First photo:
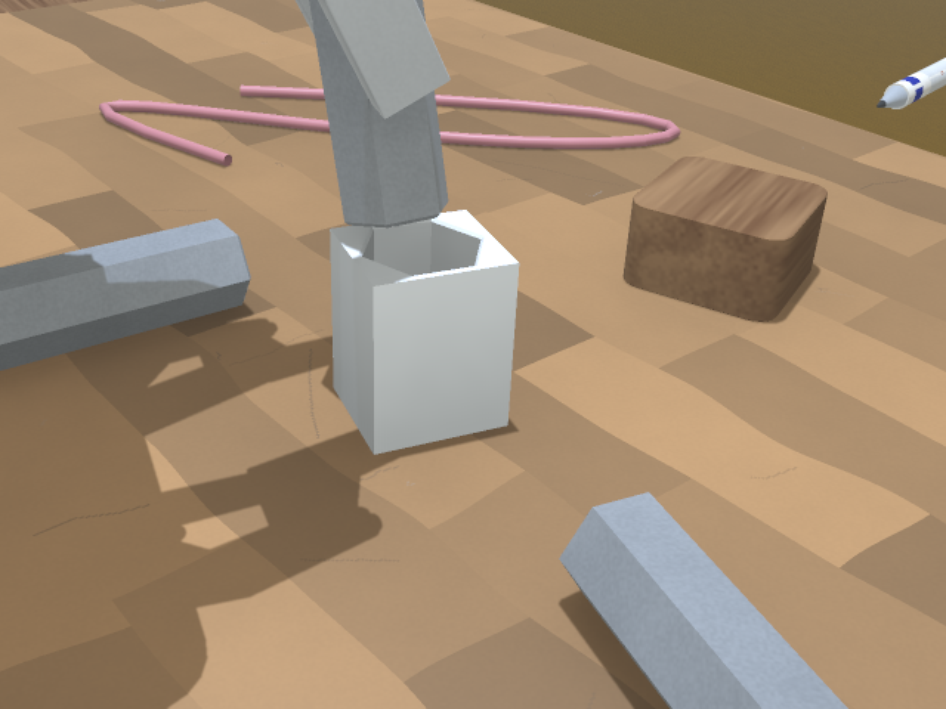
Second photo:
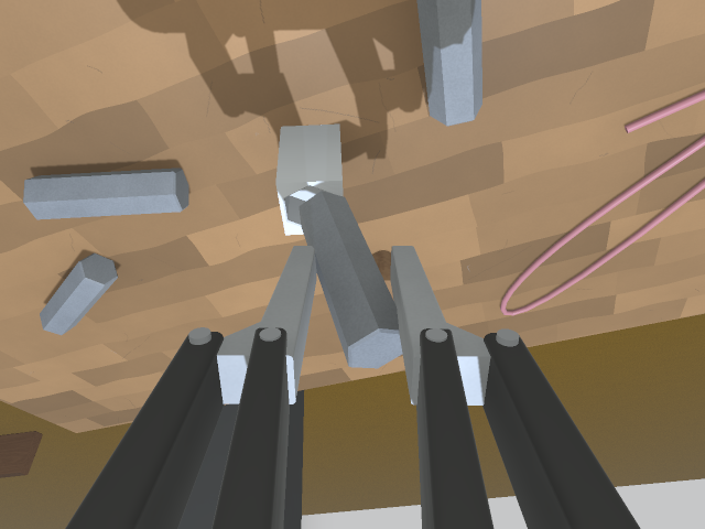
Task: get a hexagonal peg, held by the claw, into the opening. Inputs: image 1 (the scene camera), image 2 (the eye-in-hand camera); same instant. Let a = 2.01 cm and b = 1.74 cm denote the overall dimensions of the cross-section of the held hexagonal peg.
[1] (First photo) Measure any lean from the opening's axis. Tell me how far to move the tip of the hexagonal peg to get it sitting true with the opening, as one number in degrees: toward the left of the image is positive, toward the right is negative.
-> 9°
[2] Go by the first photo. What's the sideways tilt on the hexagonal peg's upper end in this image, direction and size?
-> Left, 9°
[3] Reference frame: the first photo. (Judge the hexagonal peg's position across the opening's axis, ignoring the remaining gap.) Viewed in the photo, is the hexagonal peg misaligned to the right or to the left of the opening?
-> Left
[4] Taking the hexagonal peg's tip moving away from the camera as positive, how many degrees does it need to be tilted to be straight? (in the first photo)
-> 12°
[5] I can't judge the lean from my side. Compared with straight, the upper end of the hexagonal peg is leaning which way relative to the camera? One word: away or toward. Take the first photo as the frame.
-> away
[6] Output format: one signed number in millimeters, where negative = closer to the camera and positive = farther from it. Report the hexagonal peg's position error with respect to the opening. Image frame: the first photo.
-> 3
